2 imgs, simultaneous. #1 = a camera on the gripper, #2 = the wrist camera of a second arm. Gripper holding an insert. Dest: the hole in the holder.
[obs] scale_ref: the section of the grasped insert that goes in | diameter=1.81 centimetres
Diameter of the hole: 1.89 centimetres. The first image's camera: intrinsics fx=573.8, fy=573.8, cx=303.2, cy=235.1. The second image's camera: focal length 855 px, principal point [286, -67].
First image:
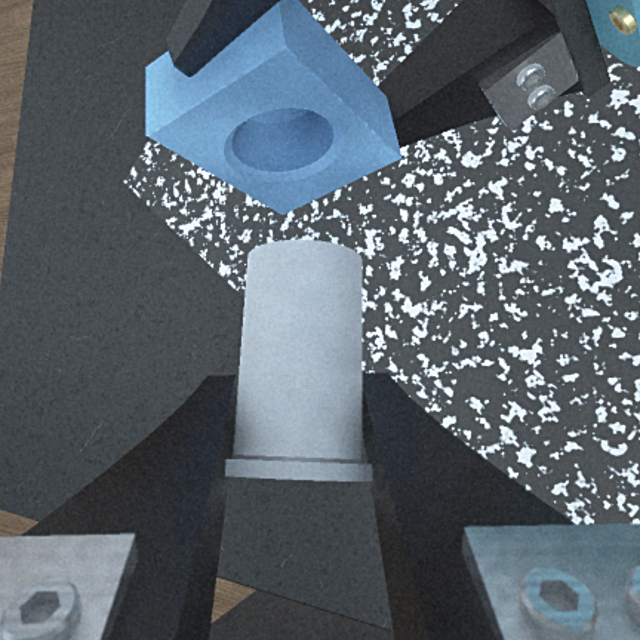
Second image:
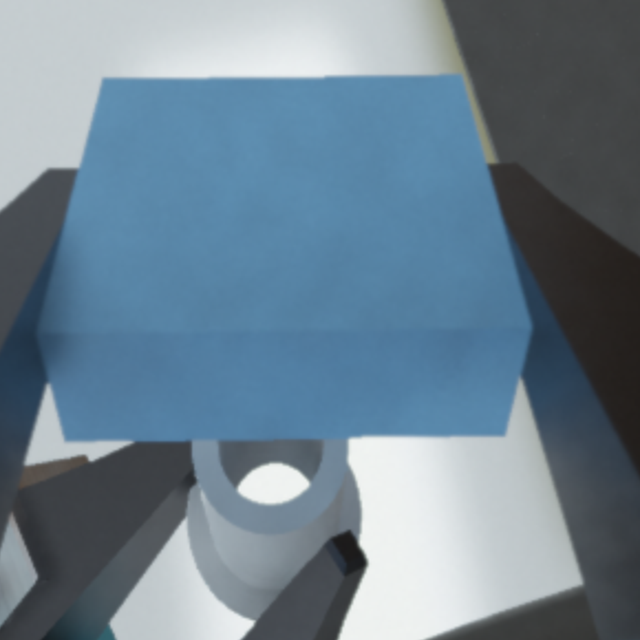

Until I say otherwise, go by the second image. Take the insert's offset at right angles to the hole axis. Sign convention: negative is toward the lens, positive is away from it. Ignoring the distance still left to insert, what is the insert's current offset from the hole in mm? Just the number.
-2.1
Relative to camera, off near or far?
Near
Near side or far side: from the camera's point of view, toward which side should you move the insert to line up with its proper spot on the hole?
Far side
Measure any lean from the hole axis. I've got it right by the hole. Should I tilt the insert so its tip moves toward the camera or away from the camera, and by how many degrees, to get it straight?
Tip away from the camera, 11°
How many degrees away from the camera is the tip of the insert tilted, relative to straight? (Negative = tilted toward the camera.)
-11°
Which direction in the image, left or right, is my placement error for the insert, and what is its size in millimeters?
Left, 1.8 mm
